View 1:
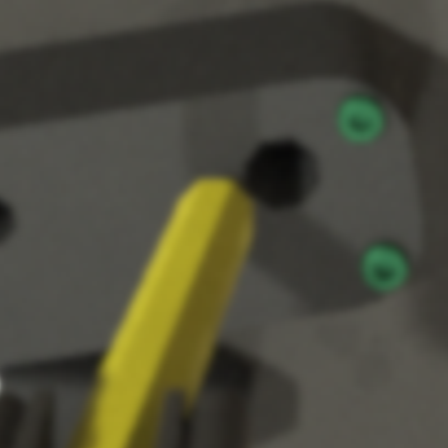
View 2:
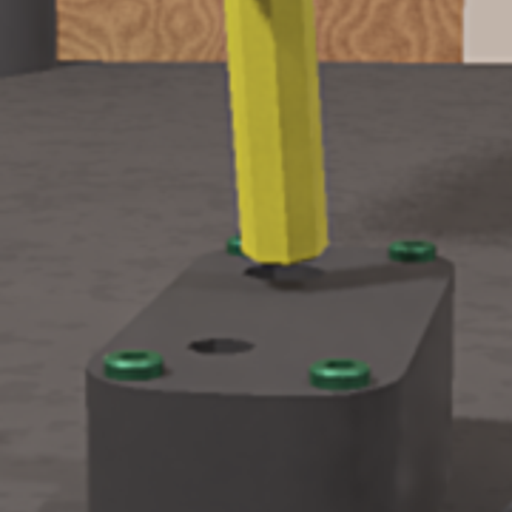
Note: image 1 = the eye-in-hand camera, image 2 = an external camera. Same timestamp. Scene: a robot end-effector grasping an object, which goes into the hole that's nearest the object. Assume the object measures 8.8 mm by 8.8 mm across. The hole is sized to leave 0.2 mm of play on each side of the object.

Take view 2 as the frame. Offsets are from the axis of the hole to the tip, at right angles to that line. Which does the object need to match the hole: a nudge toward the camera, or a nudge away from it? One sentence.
It needs a nudge away from the camera.
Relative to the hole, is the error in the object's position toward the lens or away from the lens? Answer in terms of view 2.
Toward the lens
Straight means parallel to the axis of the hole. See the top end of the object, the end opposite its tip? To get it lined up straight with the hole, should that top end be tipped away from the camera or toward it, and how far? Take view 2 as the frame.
Away from the camera, 9 degrees.
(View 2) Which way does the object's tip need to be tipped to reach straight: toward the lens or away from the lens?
Toward the lens, by 9°.
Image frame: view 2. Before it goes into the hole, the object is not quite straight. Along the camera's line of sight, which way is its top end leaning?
Toward the camera
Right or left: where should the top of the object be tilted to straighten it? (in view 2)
right
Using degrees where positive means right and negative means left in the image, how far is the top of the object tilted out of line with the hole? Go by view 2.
-4°
